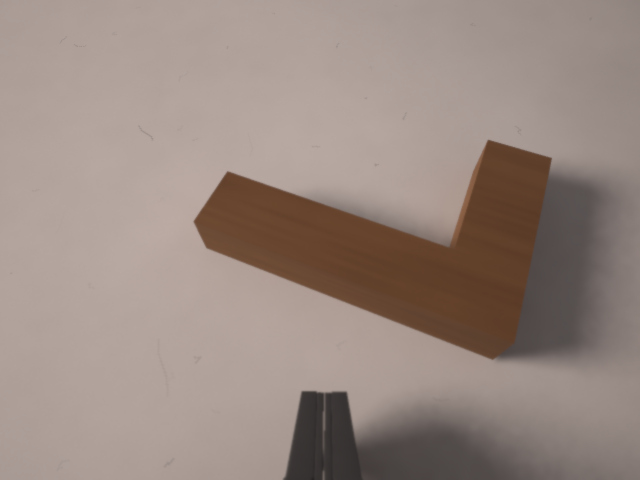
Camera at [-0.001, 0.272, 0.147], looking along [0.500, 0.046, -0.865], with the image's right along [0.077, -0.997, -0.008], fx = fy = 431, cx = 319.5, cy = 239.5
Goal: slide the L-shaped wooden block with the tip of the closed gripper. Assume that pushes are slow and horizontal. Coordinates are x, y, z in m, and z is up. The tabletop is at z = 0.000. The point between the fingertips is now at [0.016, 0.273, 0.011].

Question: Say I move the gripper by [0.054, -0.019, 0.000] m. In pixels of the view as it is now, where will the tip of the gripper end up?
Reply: [387, 263]

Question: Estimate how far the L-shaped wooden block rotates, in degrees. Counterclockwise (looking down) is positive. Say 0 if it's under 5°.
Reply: 0

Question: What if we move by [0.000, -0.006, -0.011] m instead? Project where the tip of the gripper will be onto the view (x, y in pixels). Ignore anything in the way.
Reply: [343, 430]

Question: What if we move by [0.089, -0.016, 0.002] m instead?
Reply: [381, 183]
